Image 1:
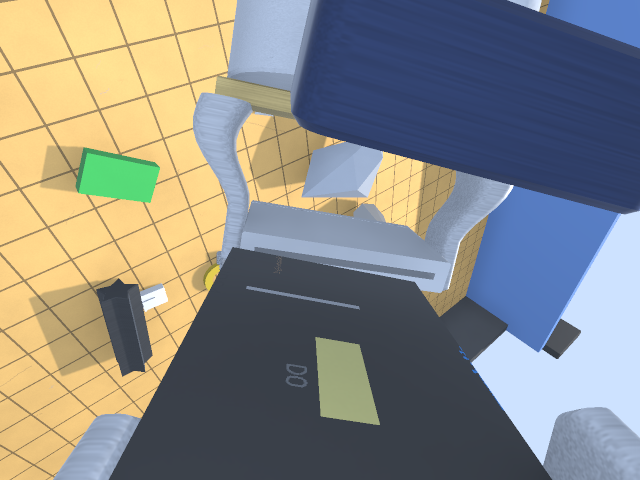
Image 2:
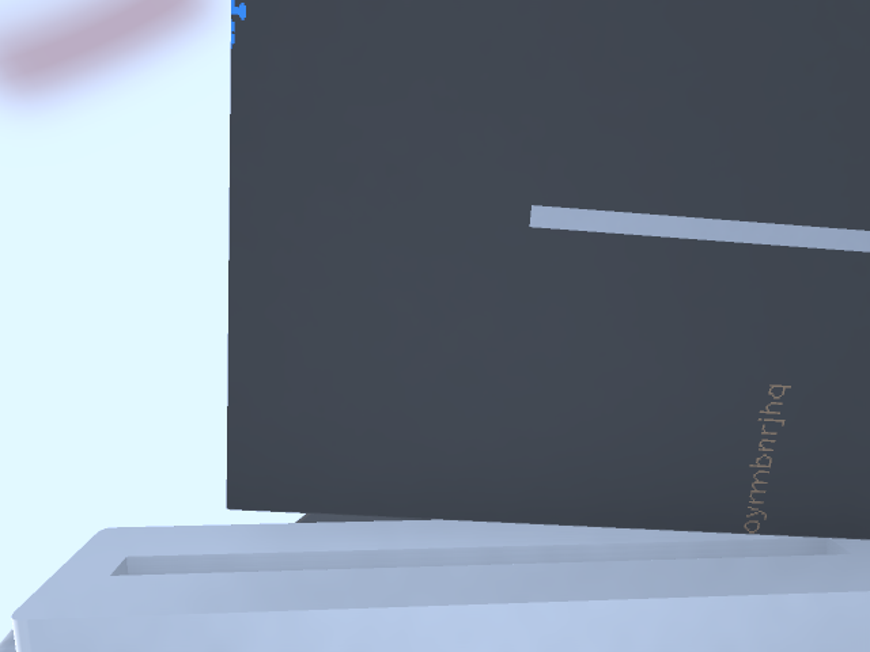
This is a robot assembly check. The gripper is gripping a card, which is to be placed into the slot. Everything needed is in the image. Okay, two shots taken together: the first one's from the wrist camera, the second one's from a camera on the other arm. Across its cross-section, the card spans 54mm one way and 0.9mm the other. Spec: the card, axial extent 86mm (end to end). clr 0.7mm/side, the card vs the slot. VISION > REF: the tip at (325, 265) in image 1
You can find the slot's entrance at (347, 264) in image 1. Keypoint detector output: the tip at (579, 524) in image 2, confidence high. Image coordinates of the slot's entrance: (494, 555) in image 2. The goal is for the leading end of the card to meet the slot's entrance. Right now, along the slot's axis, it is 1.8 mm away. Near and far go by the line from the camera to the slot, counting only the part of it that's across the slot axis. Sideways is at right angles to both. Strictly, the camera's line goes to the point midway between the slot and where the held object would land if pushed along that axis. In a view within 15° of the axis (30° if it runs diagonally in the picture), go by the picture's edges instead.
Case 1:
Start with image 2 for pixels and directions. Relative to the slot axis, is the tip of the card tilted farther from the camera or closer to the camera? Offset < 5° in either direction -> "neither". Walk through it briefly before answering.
Tip at (579, 524)
30 mm back along its center line: (630, 122)
If it were straight, that would be at (604, 120)
The difference has a component of 1.9 px farther from the camera
At about 3.98 px/mm, that's 1.9 / 3.98 = 0.5 mm
Its rear end leans asin(0.5 / 30) = 1° that way, so its tip points closer to the camera
Final answer: neither
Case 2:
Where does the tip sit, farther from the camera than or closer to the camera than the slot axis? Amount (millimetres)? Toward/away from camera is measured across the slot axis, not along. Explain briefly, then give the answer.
Image 2: tip at (579, 524), slot at (494, 555)
Image 1: tip at (325, 265), slot at (347, 264)
Let g be the gap along the axis, d the offset away from image 2's camera, and s the offset to the right in image 2
s ≈ 6.2 mm
In image 2 it looks 2.8 mm out along the axis: 0.83 g + 0.55 d - 0.05 s = 2.8
In image 1 it looks -6.1 mm across the axis (right is positive): -0.8 d - 0.6 s = -6.1
Solving: g = 1.8 mm, d = 3.0 mm
Final answer: 3.0 mm farther
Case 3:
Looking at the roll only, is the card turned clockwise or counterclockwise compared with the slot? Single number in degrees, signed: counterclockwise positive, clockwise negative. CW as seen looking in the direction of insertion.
-1
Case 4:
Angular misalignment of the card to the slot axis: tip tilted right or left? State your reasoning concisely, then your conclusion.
Tip at (579, 524)
30 mm back along its center line: (630, 122)
If it were straight, that would be at (604, 120)
The difference has a component of 27.8 px right
At about 15.45 px/mm, that's 27.8 / 15.45 = 1.8 mm
Its rear end leans asin(1.8 / 30) = 3° that way, so its tip points left
Final answer: left
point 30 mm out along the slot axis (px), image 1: (372, 317)
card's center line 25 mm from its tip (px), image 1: (332, 308)
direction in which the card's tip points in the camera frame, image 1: [-0.03, -0.31, 0.95]
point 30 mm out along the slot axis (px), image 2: (508, 143)
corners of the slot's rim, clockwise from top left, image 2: (129, 556), (825, 537), (850, 554), (112, 575)
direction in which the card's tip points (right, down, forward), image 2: [-0.07, 0.99, 0.15]
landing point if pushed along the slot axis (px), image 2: (578, 545)
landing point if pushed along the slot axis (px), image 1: (324, 263)
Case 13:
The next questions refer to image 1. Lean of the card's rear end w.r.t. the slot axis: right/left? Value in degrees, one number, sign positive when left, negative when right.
+3
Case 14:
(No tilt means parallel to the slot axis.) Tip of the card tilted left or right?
Right
